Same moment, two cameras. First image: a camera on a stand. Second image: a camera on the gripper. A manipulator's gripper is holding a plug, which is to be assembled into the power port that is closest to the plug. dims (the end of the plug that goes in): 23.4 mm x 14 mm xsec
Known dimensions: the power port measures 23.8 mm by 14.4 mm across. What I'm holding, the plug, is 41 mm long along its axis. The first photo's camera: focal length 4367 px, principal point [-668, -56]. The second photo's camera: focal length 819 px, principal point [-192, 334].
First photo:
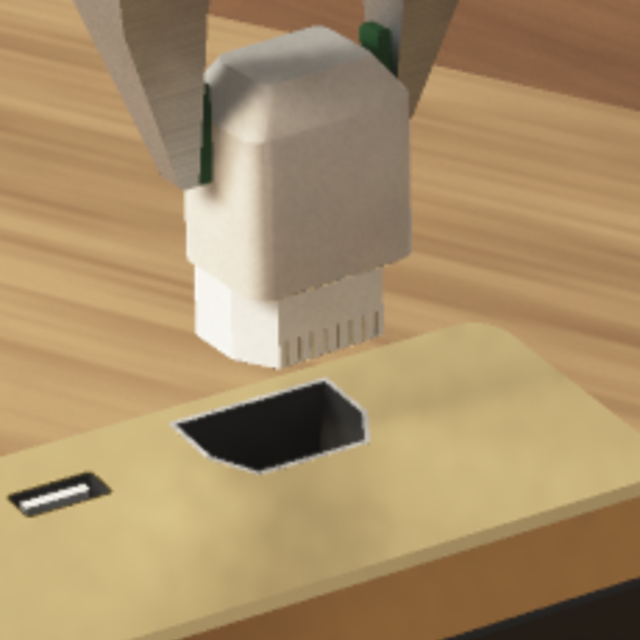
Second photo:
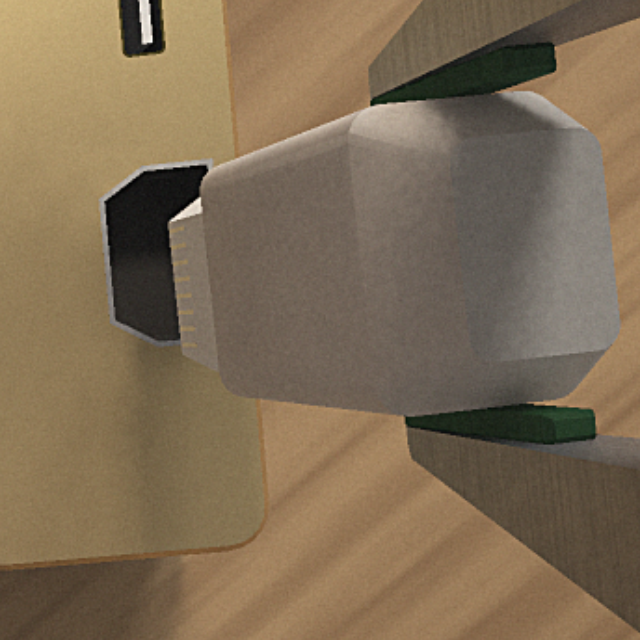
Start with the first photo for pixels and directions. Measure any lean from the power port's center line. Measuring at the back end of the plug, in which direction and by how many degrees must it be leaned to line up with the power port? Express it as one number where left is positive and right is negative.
-5°

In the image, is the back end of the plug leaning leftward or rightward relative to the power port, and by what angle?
Leftward, 5°

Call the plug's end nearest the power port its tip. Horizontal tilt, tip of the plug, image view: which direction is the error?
Right

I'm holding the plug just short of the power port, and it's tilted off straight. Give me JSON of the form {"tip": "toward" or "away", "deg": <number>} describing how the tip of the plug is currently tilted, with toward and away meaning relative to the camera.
{"tip": "toward", "deg": 3}

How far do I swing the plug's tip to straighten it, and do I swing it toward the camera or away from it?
3°, away from the camera

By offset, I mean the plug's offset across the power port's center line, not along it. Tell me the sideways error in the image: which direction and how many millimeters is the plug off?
Right, 2 mm

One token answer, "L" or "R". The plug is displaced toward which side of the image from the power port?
R

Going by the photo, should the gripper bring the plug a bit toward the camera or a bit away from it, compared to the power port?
A bit toward the camera, 5 mm.

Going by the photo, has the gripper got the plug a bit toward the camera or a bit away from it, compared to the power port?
A bit away from the camera, 5 mm.
